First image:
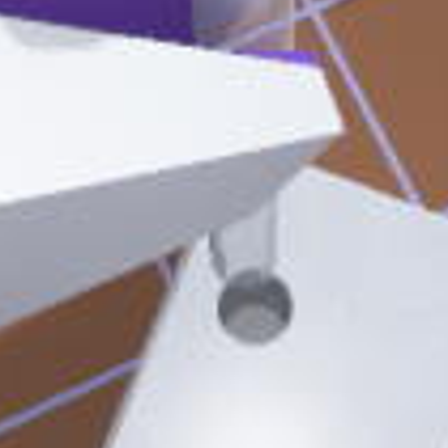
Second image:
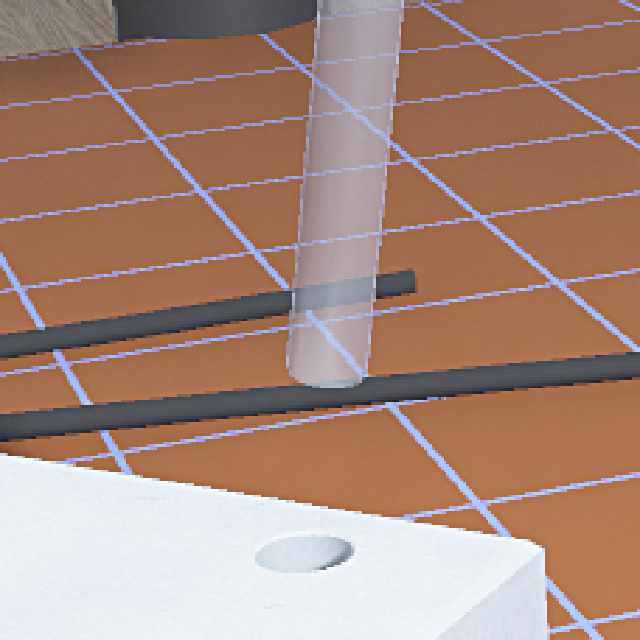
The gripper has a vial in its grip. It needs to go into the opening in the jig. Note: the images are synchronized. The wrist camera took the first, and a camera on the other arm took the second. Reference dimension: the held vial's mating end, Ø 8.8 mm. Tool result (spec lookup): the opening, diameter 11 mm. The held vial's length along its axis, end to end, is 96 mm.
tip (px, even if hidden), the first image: (243, 259)
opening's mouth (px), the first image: (254, 307)
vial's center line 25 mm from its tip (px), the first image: (243, 190)
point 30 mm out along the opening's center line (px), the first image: (253, 278)
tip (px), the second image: (326, 374)
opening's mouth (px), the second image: (304, 551)
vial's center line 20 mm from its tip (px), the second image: (342, 203)
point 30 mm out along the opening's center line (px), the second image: (282, 298)
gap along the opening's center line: 21 mm
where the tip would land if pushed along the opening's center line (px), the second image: (340, 546)
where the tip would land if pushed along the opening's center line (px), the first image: (245, 280)
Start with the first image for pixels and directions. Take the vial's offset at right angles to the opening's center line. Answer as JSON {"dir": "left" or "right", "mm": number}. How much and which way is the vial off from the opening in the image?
{"dir": "left", "mm": 1}
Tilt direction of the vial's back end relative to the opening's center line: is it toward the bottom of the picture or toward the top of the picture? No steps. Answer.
up
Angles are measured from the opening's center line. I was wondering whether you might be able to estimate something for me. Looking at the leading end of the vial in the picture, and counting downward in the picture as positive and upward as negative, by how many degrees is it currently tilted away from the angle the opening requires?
+10°
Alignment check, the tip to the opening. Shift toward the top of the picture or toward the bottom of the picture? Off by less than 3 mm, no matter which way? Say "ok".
down
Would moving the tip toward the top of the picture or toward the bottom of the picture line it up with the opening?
down
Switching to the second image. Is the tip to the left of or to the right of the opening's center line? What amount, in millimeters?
4 mm right
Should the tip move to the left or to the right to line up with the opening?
left
